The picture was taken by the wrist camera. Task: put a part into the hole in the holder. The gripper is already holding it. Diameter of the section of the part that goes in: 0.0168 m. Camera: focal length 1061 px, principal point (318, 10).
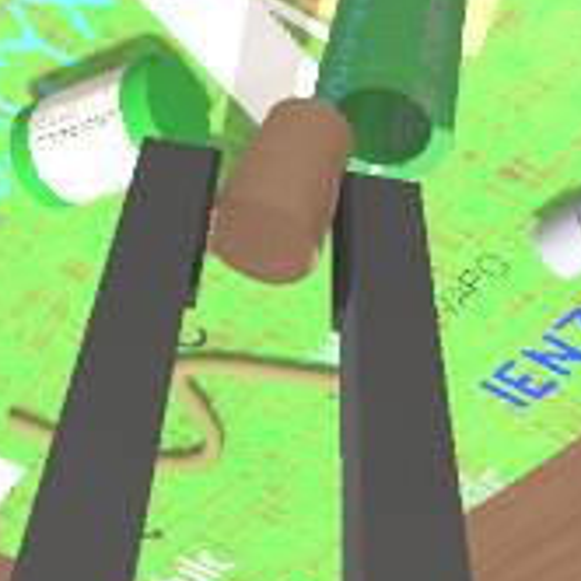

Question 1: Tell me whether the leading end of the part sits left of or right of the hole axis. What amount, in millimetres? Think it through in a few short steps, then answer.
Leading end at (310, 132), hole at (379, 127)
Gap along the axis ≈ 3.7 mm
Pushed straight in, it lands at (314, 118)
Its miss has a component of 66.3 px left
Scale that way ≈ 5.96 px/mm
Offset = 66.3 / 5.96 = 11.1 mm
=> Left, 11.1 mm
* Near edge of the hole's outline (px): (389, 89)
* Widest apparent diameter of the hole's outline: 104 px
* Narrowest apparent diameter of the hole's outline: 76 px
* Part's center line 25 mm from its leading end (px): (260, 241)
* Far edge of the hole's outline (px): (370, 163)
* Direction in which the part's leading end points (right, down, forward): [0.29, -0.55, 0.79]
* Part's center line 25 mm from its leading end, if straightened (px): (280, 247)
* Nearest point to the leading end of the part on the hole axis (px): (377, 142)
